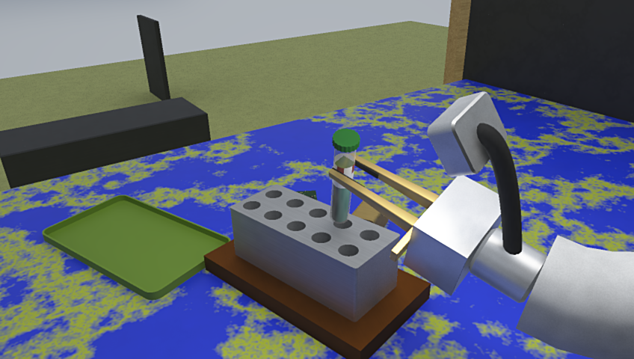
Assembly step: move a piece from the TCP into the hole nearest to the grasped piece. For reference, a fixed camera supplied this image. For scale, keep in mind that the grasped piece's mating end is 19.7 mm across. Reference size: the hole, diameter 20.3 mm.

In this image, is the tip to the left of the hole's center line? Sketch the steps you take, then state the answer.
Tip at (339, 216), hole at (342, 223)
Gap along the axis ≈ 10.4 mm
Pushed straight in, it lands at (339, 225)
Its miss has a component of 3.4 px to the left
Scale that way ≈ 0.94 px/mm
Offset = 3.4 / 0.94 = 3.6 mm
So: yes

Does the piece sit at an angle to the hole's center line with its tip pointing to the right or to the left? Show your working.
Tip at (339, 216)
50 mm back along its center line: (342, 184)
If it were straight, that would be at (339, 173)
The difference has a component of 2.8 px to the right
At about 1.01 px/mm, that's 2.8 / 1.01 = 2.8 mm
Its back end leans asin(2.8 / 50) = 3° that way, so its tip points to the left
So: left

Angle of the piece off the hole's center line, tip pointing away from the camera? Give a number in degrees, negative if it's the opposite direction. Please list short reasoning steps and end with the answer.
If it were straight, the piece would be seen about 59° from end-on
It's seen about 39° from end-on
Its back end leans 59 - 39 = 20° nearer to the camera, so its tip points further from the camera
So: 20
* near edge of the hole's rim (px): (342, 228)
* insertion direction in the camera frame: [0.02, 0.90, 0.44]
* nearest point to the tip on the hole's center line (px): (342, 215)
